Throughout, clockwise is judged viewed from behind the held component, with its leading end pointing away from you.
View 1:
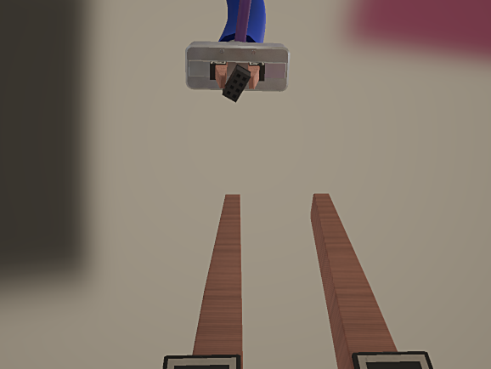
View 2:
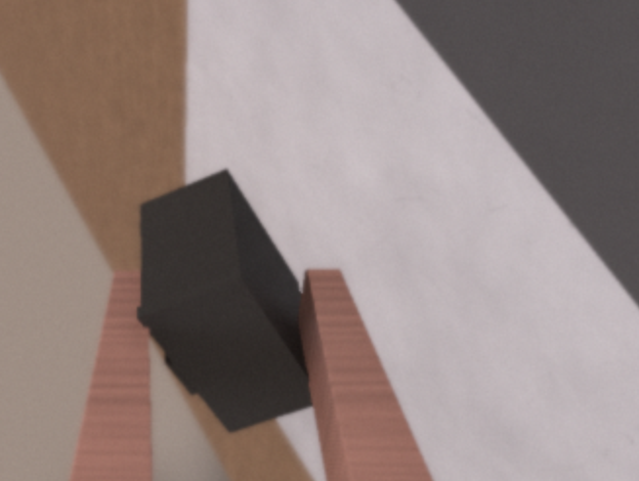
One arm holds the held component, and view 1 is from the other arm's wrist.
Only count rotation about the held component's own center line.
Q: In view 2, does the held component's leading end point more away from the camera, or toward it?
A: Away
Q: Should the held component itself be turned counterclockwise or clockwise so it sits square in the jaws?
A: Clockwise
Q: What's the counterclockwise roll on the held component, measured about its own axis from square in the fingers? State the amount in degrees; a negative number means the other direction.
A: +28.4
